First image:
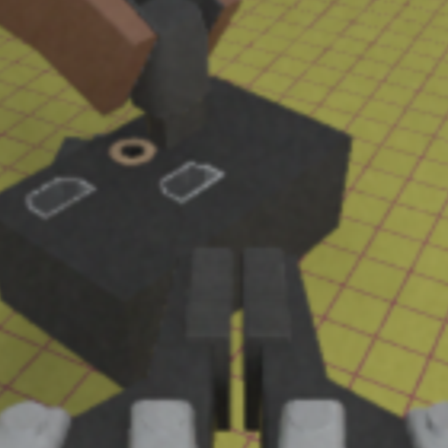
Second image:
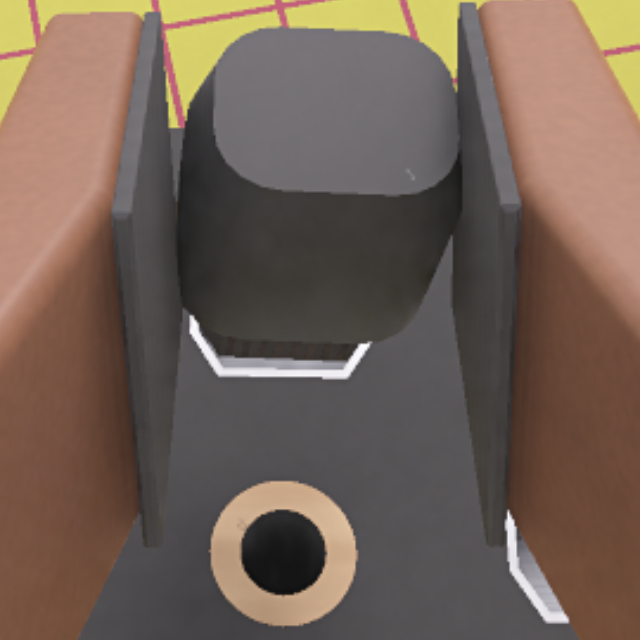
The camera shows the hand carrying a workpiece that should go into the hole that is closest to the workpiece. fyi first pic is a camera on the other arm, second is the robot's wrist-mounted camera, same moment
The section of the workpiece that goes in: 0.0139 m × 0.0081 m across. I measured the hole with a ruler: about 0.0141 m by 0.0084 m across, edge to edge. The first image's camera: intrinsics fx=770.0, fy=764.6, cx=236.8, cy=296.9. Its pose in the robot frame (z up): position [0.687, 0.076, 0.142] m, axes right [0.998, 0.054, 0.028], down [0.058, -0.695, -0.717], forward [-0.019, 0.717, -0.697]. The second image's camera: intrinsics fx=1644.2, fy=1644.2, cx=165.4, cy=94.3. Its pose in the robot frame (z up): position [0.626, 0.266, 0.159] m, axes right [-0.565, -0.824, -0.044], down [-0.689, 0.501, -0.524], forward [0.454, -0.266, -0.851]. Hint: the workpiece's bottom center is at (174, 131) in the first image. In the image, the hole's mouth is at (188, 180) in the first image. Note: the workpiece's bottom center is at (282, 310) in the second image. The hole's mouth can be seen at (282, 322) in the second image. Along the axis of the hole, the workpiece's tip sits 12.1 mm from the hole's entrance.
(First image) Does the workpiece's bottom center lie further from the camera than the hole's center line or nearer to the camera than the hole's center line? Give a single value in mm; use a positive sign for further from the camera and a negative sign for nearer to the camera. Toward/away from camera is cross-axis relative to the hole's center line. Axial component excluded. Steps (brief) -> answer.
The first image: bottom at (174, 131), hole at (188, 180)
The second image: bottom at (282, 310), hole at (282, 322)
Let g be the gap along the axis, d the offset away from the first image's camera, and s the offset to the right in the first image
s ≈ -3.0 mm
In the first image it looks 11.6 mm out along the axis: 0.81 g + 0.58 d + 0.01 s = 11.6
In the second image it looks 0.9 mm out along the axis: 0.4 g - 0.65 d + 0.64 s = 0.9
Solving: g = 12.1 mm, d = 3.1 mm
Answer: 3.1
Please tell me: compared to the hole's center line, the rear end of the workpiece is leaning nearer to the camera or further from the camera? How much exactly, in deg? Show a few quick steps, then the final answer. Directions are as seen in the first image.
Bottom at (174, 131)
20 mm back along its center line: (166, 55)
If it were straight, that would be at (172, 52)
The difference has a component of 2.9 px nearer to the camera
At about 2.14 px/mm, that's 2.9 / 2.14 = 1.4 mm
Its rear end leans asin(1.4 / 20) = 4° that way, so its bottom points further from the camera
Answer: nearer, 4°
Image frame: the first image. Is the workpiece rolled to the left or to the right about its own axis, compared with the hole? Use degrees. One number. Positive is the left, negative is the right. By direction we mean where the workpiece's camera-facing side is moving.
-1
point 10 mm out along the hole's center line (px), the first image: (187, 145)
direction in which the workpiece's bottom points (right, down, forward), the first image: [0.03, 0.66, 0.75]
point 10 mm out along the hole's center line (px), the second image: (284, 270)
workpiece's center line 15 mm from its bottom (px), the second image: (306, 220)
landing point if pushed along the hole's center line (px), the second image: (280, 371)
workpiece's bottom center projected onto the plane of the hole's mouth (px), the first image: (176, 173)
